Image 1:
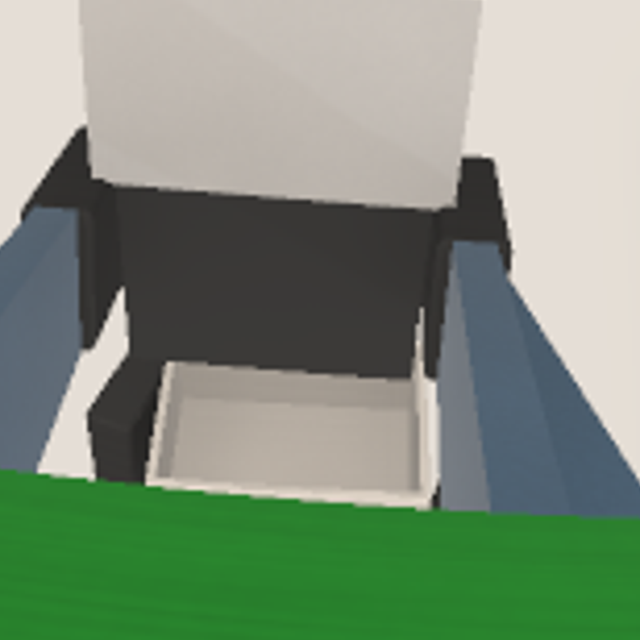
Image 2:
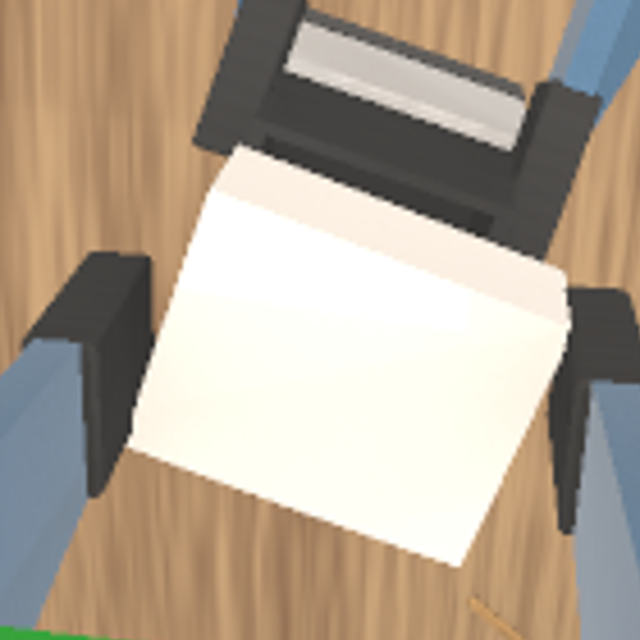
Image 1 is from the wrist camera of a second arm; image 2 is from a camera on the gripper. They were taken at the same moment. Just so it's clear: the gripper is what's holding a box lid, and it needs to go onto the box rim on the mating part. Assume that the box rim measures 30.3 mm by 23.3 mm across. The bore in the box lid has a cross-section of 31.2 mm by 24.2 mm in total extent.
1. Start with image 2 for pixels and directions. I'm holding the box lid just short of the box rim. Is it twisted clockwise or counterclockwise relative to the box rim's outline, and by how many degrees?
Clockwise, 2 degrees.
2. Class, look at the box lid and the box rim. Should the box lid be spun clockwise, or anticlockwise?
anticlockwise
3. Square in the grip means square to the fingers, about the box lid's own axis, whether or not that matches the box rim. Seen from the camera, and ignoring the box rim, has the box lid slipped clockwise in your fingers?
Yes
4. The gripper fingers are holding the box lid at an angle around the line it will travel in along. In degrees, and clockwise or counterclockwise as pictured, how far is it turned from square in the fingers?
18 degrees, clockwise
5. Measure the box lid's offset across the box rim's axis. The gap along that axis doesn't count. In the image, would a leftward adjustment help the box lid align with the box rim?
Yes
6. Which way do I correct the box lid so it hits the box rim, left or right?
left
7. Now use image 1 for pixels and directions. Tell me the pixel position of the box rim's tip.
(279, 296)
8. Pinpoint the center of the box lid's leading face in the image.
(292, 410)
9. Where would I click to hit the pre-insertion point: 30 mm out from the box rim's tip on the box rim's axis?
(276, 463)
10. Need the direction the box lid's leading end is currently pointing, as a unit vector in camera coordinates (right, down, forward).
[0.08, -0.80, -0.59]
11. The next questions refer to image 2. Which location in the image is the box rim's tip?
(350, 258)
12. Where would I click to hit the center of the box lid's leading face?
(354, 326)
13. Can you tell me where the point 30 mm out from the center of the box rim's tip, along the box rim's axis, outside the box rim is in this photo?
(321, 372)
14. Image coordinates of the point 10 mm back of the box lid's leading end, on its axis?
(345, 368)
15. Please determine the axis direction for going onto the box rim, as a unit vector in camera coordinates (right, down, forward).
[0.00, -0.37, 0.93]
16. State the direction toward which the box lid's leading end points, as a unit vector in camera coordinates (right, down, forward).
[0.00, -0.37, 0.93]
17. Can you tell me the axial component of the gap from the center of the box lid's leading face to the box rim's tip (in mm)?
19
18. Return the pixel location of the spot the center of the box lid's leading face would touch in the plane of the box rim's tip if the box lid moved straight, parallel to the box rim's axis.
(368, 260)
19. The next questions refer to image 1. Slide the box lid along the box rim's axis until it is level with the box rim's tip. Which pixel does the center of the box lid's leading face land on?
(296, 300)
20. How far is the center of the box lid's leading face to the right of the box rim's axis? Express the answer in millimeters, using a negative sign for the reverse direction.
2
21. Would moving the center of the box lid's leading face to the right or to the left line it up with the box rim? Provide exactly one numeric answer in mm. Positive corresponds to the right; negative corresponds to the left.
-2
